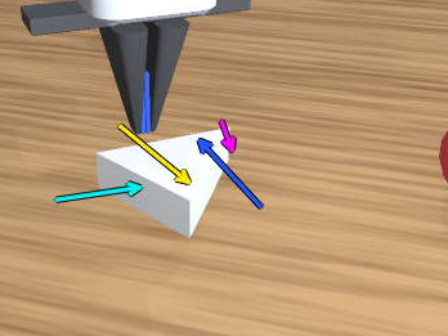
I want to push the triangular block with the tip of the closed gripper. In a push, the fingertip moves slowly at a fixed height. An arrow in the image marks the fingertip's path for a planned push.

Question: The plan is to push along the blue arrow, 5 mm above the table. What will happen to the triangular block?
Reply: It slides, and turns counterclockwise by about 30° (seen from above).
